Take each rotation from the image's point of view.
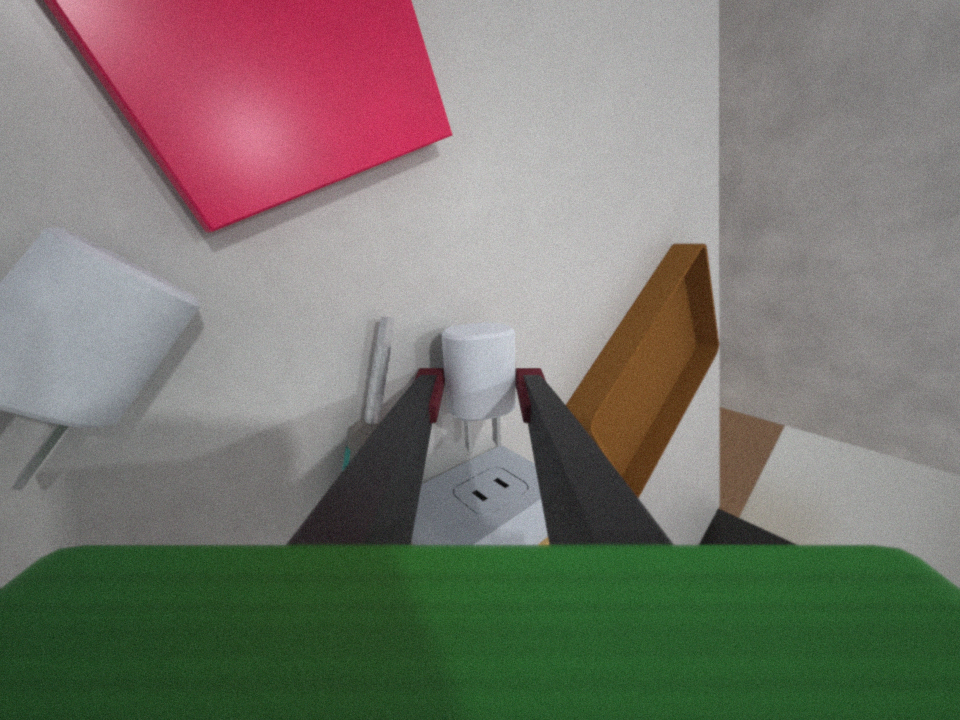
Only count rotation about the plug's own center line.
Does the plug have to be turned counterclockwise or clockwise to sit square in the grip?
clockwise
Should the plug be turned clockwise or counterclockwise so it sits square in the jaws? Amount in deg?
clockwise, 18 degrees
